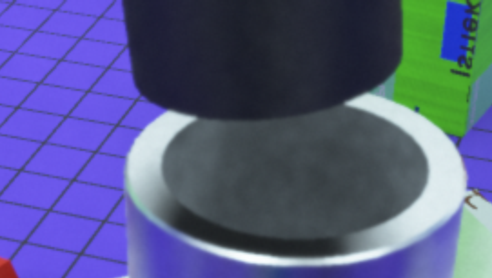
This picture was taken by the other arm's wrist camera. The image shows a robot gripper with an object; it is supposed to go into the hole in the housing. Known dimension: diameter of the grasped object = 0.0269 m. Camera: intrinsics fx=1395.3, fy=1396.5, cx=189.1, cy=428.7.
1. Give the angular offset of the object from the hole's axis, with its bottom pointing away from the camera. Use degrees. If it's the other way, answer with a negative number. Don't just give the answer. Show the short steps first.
If it were straight, the object would be seen about 63° from end-on
It's seen about 67° from end-on
Its top leans 67 - 63 = 4° away from the camera, so its bottom points toward the camera
=> -4
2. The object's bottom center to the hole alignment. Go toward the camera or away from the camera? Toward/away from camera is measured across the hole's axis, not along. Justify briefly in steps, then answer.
Bottom at (266, 60), hole at (294, 163)
Gap along the axis ≈ 9.5 mm
Pushed straight in, it lands at (263, 145)
Its miss has a component of 17.5 px away from the camera
Scale that way ≈ 5.04 px/mm
Offset = 17.5 / 5.04 = 3.5 mm
=> Toward
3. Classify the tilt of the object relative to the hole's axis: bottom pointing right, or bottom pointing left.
Right
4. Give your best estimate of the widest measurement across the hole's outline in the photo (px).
268
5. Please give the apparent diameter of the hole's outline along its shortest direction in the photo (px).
140
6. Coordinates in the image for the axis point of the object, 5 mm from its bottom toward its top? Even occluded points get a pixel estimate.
(262, 11)
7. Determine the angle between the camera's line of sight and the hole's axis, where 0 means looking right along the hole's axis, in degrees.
59
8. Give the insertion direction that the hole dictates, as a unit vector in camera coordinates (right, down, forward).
[0.01, 0.75, 0.67]
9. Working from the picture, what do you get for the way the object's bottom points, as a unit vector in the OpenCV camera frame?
[0.11, 0.79, 0.61]
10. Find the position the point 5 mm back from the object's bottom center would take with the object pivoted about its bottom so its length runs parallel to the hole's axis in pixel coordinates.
(267, 12)
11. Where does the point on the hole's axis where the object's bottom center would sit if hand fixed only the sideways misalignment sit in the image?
(298, 77)
